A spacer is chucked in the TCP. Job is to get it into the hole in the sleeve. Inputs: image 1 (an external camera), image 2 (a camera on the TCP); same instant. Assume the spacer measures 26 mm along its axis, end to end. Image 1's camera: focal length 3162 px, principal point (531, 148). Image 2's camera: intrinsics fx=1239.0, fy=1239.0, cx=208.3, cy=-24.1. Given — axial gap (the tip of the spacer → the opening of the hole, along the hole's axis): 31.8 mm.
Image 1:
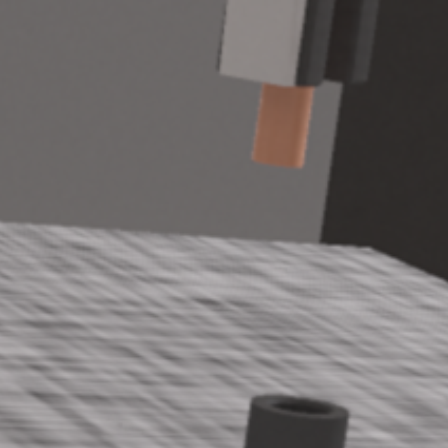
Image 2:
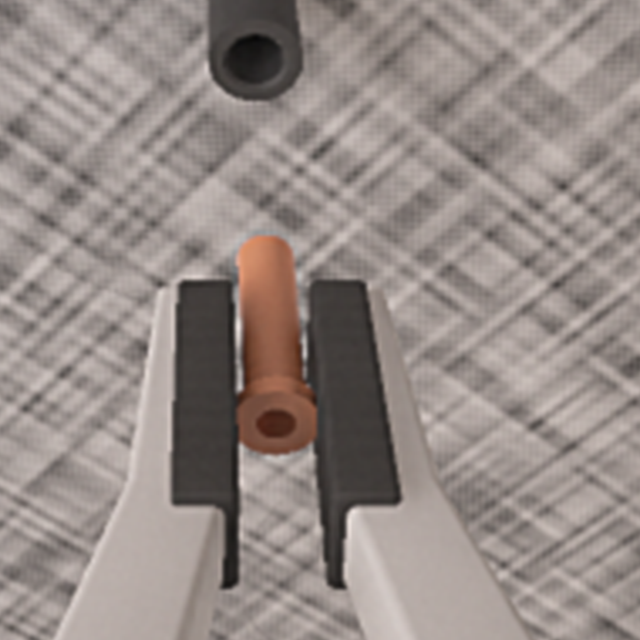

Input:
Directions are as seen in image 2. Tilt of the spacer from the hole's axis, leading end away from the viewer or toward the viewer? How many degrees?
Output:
0°
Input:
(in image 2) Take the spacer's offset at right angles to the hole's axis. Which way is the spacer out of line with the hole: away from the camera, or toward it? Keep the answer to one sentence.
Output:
It is out of line away from the camera.
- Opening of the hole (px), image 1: (300, 406)
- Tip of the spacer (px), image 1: (277, 162)
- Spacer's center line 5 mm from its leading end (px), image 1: (282, 126)
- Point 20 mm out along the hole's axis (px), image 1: (321, 260)
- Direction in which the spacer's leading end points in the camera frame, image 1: [-0.15, 0.98, 0.10]
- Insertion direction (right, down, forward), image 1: [-0.15, 0.98, 0.10]
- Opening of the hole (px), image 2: (255, 61)
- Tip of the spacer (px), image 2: (266, 257)
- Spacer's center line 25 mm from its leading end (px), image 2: (276, 418)
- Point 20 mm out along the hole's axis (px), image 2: (261, 144)
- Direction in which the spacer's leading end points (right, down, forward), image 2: [0.00, -0.46, 0.89]
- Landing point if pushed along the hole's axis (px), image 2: (257, 110)
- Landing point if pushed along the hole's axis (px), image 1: (244, 394)
